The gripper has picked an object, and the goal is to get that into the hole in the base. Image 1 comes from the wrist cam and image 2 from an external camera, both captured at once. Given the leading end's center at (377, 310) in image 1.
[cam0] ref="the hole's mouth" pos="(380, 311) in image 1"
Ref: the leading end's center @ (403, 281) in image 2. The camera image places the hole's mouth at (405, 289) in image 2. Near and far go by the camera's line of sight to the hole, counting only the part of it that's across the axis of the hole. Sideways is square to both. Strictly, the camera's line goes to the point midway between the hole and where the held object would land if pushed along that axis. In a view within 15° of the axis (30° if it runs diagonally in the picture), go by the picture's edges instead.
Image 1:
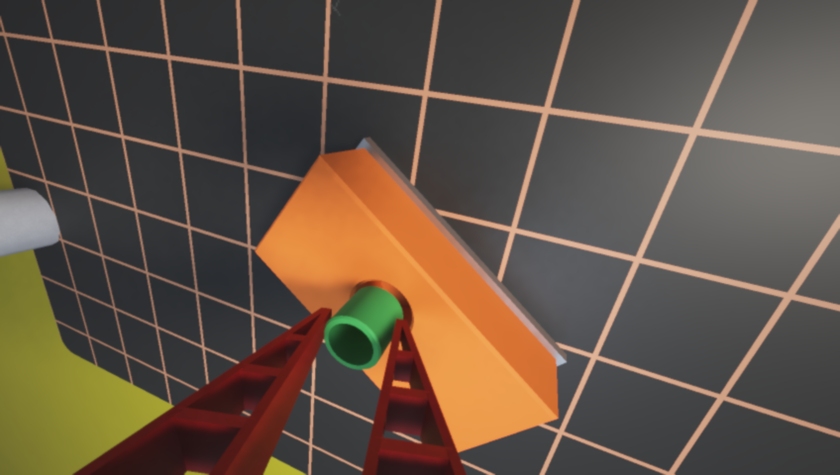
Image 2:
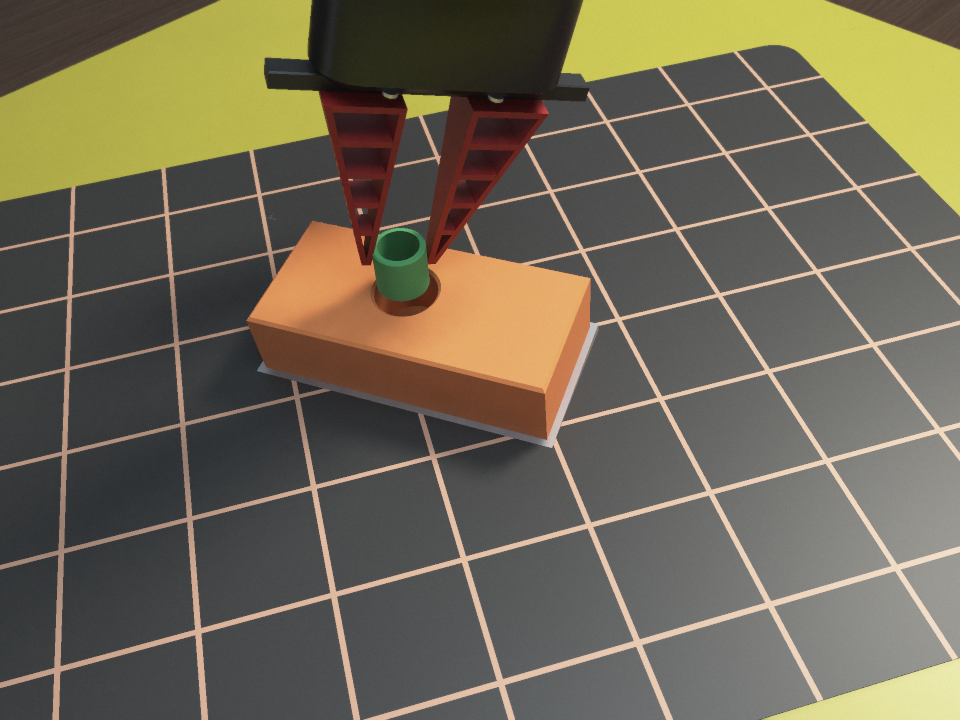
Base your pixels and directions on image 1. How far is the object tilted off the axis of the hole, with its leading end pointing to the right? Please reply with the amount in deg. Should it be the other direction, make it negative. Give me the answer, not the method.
-3
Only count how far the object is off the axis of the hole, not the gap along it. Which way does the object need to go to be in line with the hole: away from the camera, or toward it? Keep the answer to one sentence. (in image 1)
It needs to go away from the camera.
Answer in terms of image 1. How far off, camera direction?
1.8 mm too close to the camera.
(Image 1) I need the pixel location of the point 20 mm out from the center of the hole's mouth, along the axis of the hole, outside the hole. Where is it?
(349, 346)
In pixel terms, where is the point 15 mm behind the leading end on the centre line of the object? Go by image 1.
(356, 336)
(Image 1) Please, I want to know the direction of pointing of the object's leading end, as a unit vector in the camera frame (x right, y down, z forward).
[0.31, -0.35, 0.88]
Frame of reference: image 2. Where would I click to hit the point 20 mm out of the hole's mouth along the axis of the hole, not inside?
(397, 252)
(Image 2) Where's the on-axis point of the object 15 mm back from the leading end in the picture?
(399, 253)
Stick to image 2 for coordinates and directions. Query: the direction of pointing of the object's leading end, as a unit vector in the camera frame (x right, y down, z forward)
[0.03, 0.63, 0.78]
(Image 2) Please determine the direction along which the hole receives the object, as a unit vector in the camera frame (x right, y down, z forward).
[0.08, 0.62, 0.78]
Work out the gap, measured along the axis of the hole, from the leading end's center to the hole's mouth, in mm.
2.4 mm
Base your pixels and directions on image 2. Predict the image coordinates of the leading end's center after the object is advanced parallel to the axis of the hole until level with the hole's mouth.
(404, 286)
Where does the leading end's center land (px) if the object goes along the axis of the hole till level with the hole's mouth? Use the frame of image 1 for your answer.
(380, 307)
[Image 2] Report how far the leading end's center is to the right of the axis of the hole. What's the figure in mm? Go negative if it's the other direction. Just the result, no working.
-0.3
